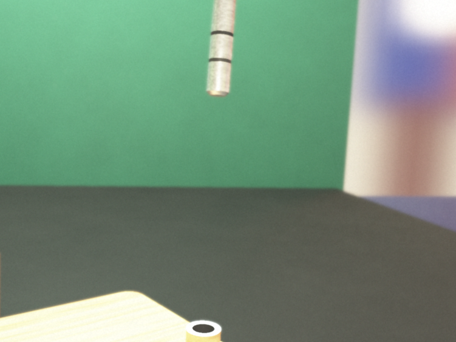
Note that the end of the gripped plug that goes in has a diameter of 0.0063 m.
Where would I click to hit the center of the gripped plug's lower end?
(217, 95)
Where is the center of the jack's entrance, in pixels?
(203, 328)
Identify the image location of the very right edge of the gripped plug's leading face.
(225, 96)
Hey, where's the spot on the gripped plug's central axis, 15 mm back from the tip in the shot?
(221, 42)
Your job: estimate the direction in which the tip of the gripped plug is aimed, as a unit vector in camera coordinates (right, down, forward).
[-0.07, 1.00, -0.01]
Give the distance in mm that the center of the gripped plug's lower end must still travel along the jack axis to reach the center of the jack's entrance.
67 mm
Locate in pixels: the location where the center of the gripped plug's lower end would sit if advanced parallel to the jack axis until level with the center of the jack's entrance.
(206, 325)
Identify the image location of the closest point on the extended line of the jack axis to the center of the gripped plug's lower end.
(214, 95)
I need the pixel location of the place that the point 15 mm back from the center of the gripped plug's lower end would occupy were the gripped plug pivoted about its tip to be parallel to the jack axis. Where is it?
(220, 41)
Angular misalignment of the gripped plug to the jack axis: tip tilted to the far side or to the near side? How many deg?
7° to the near side
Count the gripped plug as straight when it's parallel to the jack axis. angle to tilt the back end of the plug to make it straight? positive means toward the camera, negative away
+7°
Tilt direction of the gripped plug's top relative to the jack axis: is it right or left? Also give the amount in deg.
1° right
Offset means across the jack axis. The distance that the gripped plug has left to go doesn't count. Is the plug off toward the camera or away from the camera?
away from the camera
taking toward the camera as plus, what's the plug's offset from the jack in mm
-3 mm
